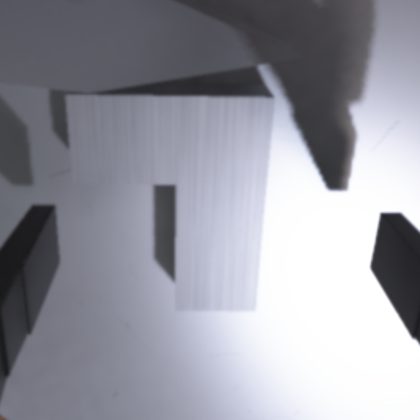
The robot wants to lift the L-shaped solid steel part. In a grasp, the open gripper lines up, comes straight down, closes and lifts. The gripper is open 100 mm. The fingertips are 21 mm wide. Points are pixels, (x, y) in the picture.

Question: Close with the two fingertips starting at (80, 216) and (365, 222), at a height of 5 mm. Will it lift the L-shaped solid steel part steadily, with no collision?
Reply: Yes
